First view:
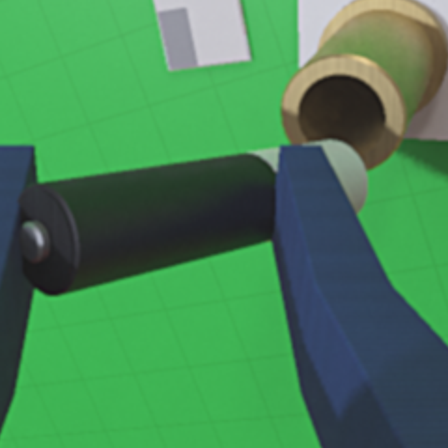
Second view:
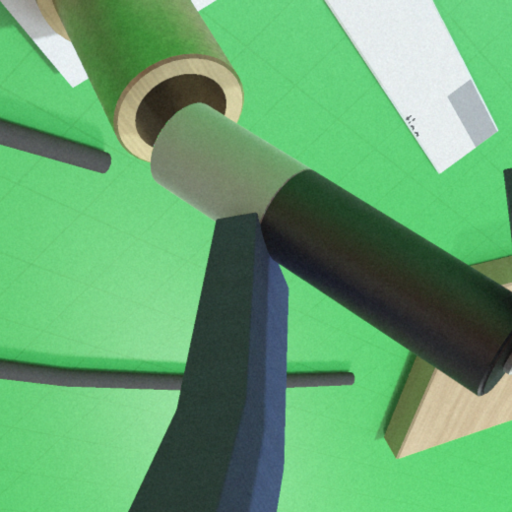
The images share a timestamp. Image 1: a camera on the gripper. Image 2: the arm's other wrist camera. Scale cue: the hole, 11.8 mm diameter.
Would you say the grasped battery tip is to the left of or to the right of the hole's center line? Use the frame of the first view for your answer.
right
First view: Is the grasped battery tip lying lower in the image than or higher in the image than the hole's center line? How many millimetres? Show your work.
Tip at (334, 181), hole at (340, 116)
Gap along the axis ≈ 9.8 mm
Pushed straight in, it lands at (350, 154)
Its miss has a component of 36.2 px toward the bottom of the picture
Scale that way ≈ 7.04 px/mm
Offset = 36.2 / 7.04 = 5.1 mm
Answer: 5.1 mm lower
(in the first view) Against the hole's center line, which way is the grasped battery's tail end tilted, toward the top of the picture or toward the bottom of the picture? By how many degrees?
9° up
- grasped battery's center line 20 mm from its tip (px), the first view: (223, 204)
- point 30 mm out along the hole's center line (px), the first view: (278, 206)
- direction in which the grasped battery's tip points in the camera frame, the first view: [0.73, -0.12, 0.67]
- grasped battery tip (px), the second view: (181, 143)
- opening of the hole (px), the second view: (181, 113)
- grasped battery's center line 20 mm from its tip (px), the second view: (319, 231)
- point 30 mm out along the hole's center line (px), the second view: (277, 286)
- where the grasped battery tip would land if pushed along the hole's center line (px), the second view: (153, 91)
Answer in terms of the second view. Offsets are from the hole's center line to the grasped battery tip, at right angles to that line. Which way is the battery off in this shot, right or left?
It's off to the left.
